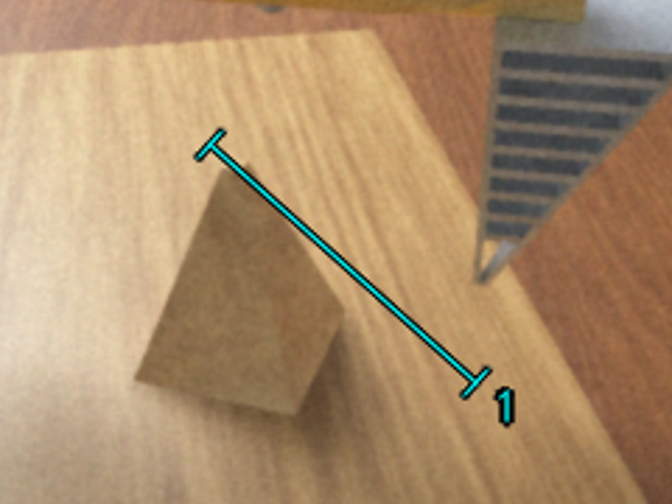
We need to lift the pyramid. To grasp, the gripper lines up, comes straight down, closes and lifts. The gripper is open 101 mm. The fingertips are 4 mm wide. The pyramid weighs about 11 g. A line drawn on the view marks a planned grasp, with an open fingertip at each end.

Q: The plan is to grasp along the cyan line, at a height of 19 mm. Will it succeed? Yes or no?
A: No
